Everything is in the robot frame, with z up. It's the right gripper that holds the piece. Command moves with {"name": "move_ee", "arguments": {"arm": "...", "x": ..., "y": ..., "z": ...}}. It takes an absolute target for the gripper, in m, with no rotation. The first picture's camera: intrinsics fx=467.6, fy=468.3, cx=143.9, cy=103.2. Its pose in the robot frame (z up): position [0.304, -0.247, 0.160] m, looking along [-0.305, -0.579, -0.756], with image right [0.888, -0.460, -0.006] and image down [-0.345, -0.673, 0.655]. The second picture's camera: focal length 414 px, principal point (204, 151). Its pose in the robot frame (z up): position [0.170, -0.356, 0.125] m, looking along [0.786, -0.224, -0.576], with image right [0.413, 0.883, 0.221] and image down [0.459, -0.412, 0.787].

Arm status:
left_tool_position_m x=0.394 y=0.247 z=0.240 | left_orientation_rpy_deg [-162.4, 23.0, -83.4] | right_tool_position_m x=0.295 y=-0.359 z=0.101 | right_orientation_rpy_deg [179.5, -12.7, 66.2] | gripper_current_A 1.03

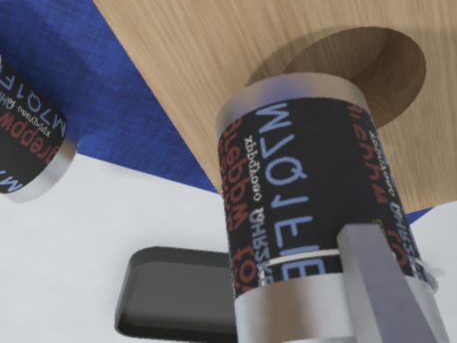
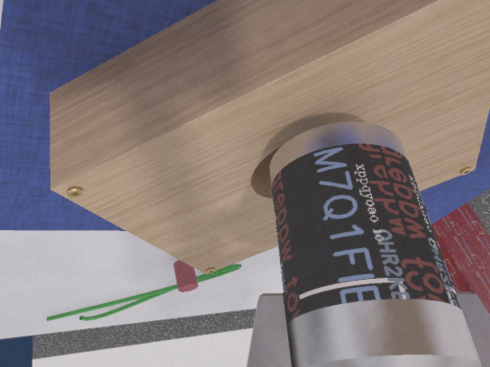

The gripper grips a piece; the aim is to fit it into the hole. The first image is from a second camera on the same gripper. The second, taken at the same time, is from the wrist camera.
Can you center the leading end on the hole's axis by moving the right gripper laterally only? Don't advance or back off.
{"name": "move_ee", "arguments": {"arm": "right", "x": 0.314, "y": -0.369, "z": 0.101}}
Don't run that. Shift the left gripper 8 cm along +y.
{"name": "move_ee", "arguments": {"arm": "left", "x": 0.394, "y": 0.327, "z": 0.240}}
